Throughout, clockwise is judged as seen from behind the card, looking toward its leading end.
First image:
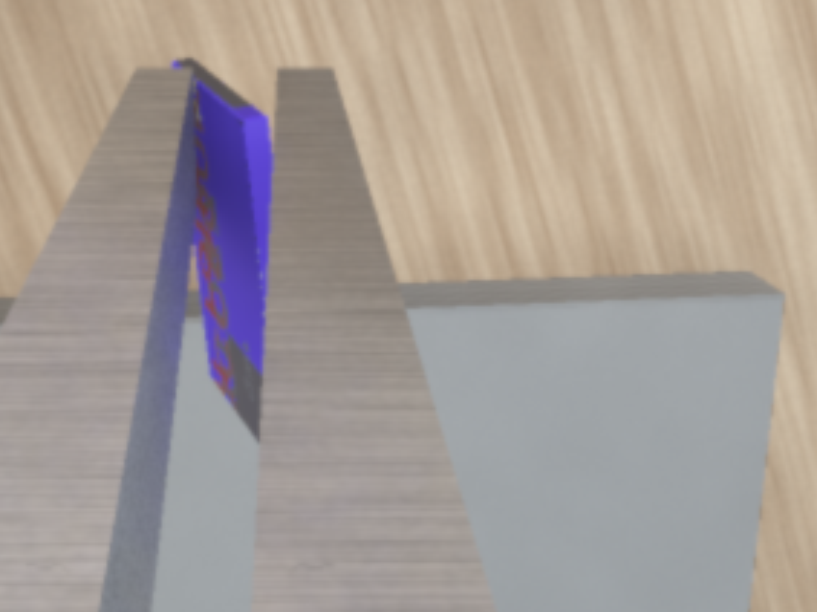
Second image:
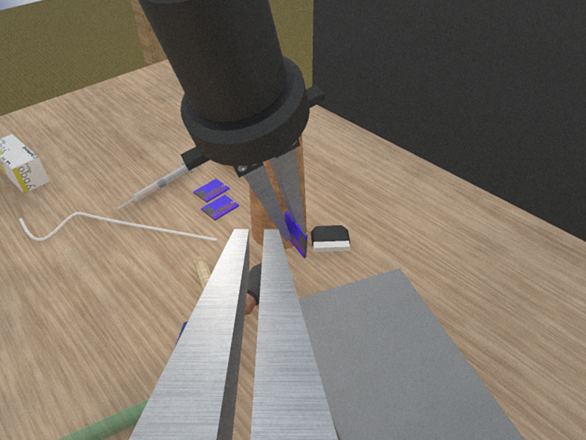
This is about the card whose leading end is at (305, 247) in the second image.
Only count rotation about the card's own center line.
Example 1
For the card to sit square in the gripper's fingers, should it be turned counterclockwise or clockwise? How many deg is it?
Clockwise, 18.3 degrees
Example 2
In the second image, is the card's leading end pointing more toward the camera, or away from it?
Toward
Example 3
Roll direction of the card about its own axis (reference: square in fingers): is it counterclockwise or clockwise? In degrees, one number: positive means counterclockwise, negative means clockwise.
18.3
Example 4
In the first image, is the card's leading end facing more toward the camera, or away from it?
Away
